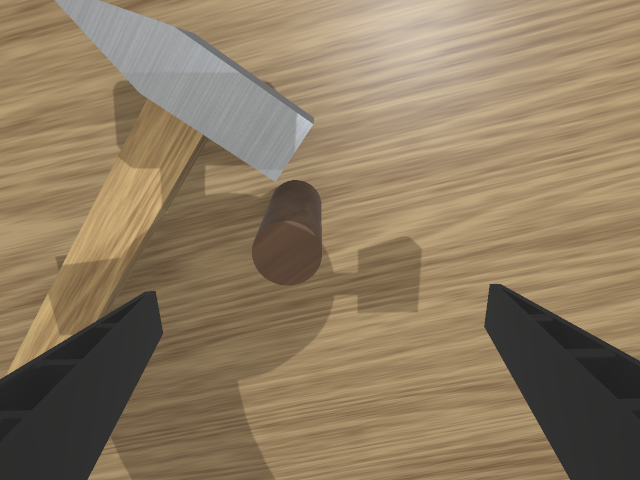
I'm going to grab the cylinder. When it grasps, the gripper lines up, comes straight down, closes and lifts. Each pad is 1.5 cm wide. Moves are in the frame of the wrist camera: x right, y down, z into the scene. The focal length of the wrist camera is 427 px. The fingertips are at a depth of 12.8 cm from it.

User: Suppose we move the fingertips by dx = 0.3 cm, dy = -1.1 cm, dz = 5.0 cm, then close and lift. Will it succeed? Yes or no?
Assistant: No
